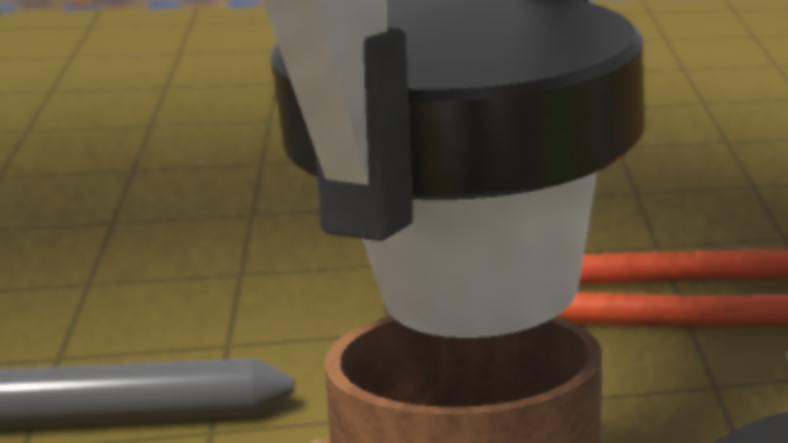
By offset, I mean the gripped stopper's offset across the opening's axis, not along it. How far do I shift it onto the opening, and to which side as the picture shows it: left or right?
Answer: 2.2 mm to the left
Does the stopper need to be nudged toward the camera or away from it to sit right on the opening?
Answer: Toward it
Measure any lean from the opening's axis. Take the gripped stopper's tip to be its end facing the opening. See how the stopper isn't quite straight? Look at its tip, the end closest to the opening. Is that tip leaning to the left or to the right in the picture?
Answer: Right
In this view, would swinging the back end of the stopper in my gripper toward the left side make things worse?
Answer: Yes
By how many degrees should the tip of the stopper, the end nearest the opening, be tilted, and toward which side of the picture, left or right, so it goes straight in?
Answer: 3° to the left
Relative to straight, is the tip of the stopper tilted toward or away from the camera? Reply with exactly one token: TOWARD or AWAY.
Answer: AWAY
